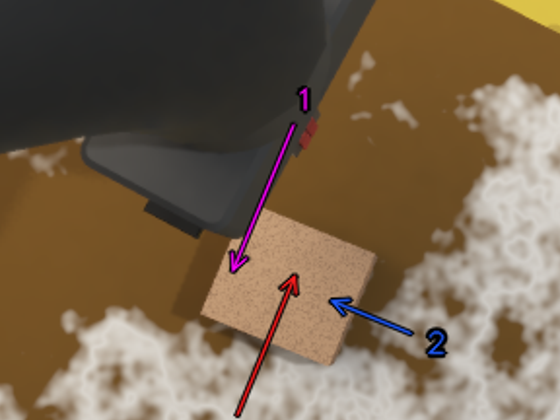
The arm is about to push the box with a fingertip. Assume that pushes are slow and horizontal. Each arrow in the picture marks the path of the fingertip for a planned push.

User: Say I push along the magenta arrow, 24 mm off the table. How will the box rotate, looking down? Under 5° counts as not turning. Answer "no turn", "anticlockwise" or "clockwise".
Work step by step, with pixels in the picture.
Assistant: The push goes from (293, 124) to (233, 269).
In the picture, it goes mostly down.
The center of mass is at (291, 284).
The push's line passes left of the center of mass.
Pushing down, left of the center of mass, turns it counterclockwise.
Answer: anticlockwise
